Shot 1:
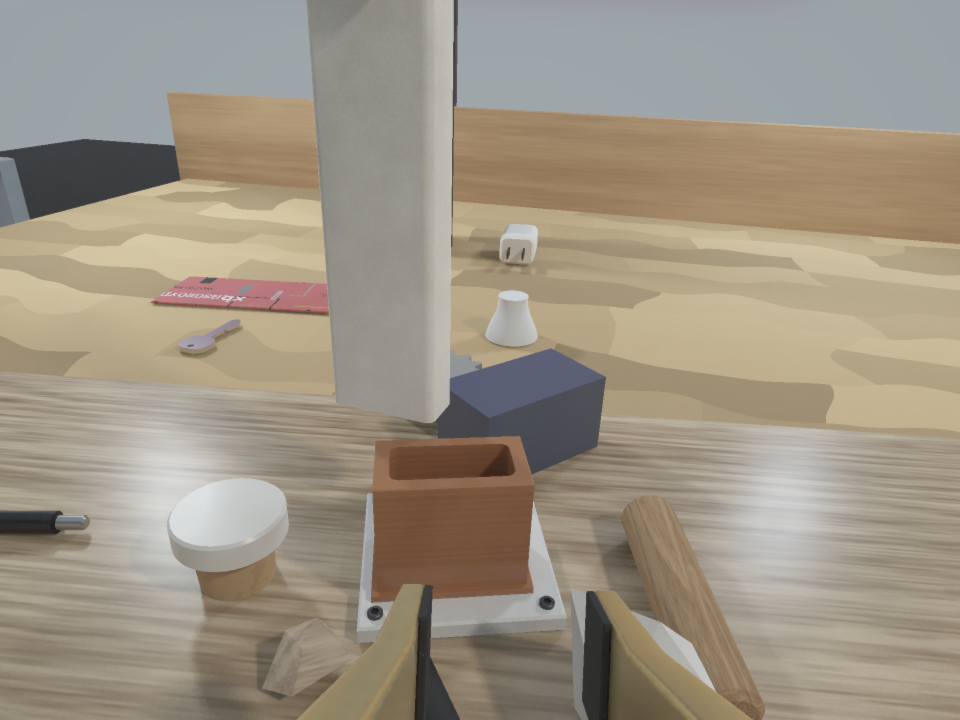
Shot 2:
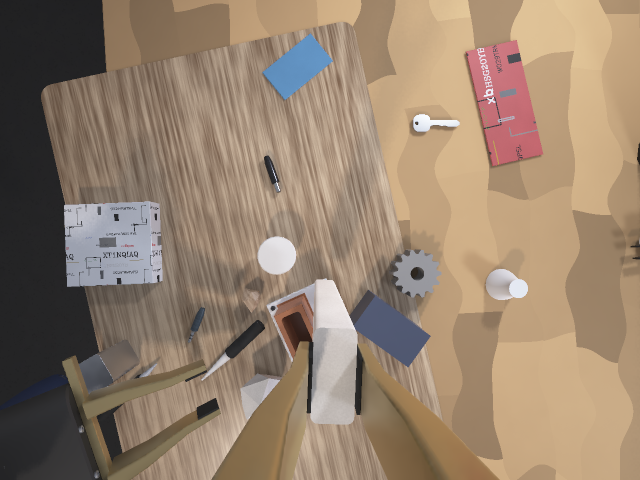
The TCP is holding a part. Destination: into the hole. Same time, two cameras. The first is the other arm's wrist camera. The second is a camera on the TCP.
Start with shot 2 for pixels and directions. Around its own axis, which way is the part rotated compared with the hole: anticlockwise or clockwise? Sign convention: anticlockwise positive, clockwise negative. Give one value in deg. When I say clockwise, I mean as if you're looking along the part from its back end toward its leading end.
-26.4
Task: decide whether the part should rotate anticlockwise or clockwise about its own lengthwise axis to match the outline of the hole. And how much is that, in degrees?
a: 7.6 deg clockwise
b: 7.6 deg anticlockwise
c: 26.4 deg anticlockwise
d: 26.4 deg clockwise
c
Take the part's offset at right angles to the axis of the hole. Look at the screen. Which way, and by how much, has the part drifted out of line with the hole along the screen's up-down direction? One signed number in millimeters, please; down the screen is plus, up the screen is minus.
-31.2 mm
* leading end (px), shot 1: (392, 401)
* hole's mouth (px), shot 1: (451, 461)
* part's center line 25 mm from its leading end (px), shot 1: (390, 338)
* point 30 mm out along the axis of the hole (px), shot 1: (452, 378)
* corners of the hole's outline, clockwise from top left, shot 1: (389, 447), (508, 443), (517, 475), (388, 480)
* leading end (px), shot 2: (323, 301)
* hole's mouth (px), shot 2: (298, 334)
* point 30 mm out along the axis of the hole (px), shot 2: (296, 346)
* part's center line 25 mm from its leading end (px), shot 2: (324, 307)
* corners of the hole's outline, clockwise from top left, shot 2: (280, 318), (299, 310), (316, 350), (298, 358)
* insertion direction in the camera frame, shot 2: [-0.02, 0.00, 1.00]
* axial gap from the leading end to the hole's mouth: 0.0038 m
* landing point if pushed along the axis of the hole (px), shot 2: (323, 300)
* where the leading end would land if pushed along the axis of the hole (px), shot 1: (392, 411)
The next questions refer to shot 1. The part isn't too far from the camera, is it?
Yes, it is.
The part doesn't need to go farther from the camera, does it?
No, it doesn't.
